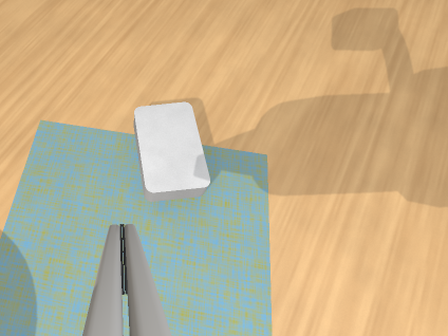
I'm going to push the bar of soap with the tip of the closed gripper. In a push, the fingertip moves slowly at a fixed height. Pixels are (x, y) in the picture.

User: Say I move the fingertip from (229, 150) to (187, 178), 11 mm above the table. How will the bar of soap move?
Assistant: It slides, and turns clockwise by about 25° (seen from above).
